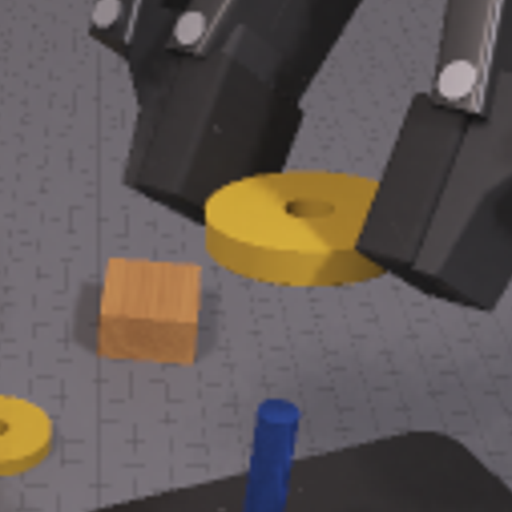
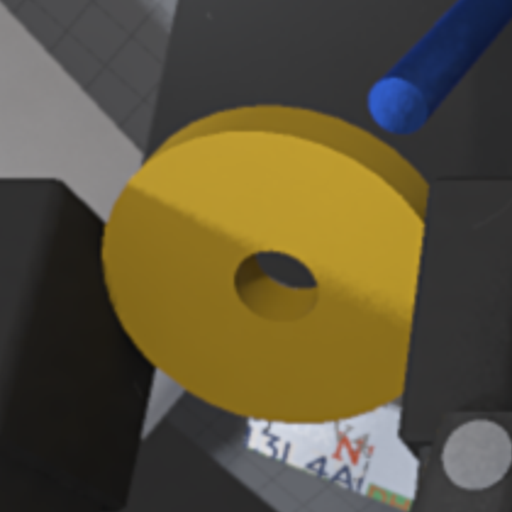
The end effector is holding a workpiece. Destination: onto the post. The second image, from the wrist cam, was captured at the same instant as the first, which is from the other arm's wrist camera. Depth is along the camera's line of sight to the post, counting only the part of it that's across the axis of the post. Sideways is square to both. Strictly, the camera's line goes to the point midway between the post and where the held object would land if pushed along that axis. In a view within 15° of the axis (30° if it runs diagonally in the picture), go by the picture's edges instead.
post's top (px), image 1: (278, 411)
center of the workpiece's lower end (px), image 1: (307, 243)
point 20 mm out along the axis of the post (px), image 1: (297, 290)
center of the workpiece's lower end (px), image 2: (295, 255)
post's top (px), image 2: (398, 106)
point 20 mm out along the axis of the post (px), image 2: (313, 199)
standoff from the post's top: 26.0 mm
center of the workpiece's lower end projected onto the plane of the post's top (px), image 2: (407, 125)
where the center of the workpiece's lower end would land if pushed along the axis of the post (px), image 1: (283, 403)
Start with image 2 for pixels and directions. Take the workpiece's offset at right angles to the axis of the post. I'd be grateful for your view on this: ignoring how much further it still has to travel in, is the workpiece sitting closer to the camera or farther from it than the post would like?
farther
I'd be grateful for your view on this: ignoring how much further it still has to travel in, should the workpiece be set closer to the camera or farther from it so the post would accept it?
closer
